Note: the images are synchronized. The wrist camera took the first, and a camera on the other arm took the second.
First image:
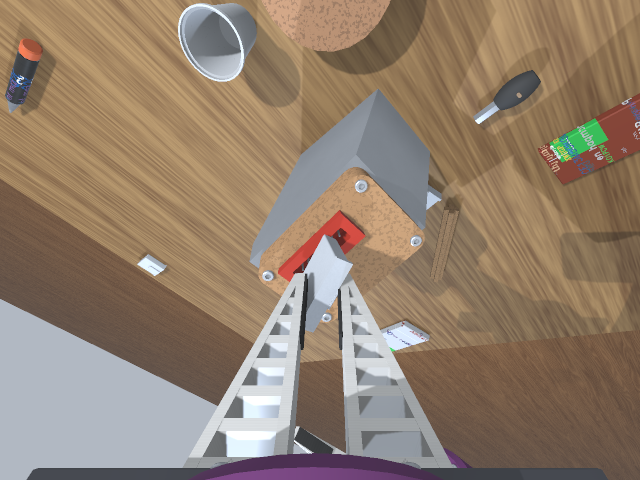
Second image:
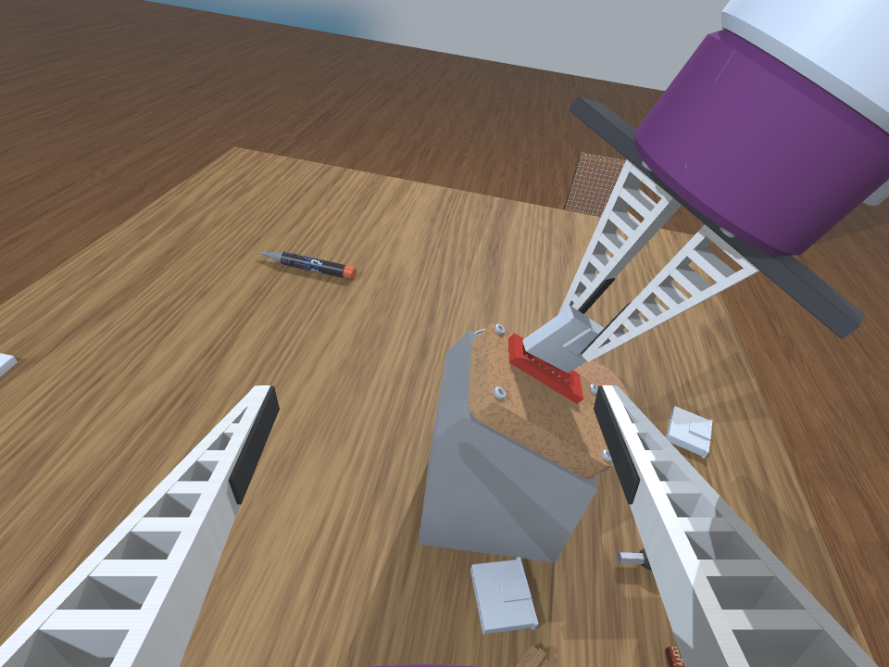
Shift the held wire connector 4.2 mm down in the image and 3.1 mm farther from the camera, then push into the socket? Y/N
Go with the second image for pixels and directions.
No. Tilt the held wire connector's rear end 5° up in the image and 4° closer to the camera, pivoting on its leading end. Turn it 16° clockwise, as seen from its rear end. Then make that move, and guide it straight in.

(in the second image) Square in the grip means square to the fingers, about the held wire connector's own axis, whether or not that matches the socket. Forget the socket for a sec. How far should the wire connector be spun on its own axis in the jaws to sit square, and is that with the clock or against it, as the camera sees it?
28 degrees against the clock

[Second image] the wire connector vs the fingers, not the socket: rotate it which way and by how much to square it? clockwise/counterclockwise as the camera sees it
counterclockwise, 28°
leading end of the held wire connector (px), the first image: (314, 265)
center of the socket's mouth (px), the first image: (321, 255)
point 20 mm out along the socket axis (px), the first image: (325, 278)
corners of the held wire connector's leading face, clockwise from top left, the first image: (324, 233), (336, 239), (305, 295), (293, 291)
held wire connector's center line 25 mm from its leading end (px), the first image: (323, 293)
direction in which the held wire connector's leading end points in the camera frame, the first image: [-0.19, -0.37, 0.91]
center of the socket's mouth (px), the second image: (549, 366)
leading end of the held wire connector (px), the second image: (545, 357)
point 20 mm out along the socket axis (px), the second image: (579, 341)
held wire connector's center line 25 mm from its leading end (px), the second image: (589, 328)
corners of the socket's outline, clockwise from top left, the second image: (522, 344), (573, 376), (575, 387), (523, 354)
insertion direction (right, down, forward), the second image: [-0.58, 0.59, 0.56]
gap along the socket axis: 3.1 mm
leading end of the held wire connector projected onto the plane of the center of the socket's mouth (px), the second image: (541, 361)
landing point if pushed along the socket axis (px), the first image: (313, 262)

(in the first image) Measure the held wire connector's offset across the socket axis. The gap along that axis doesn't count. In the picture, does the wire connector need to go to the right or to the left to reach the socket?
It needs to go to the right.

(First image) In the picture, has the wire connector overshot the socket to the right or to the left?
It has overshot to the left.
